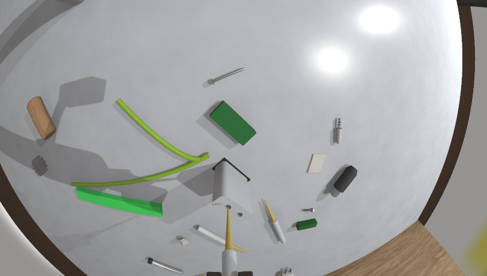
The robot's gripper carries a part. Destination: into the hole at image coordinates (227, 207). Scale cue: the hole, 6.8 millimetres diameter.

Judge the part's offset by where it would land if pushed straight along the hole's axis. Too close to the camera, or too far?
Too close.
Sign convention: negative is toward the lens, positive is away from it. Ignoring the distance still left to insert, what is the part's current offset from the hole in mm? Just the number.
-7
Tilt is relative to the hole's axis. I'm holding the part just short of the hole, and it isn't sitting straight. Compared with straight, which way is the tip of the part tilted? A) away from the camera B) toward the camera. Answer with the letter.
A
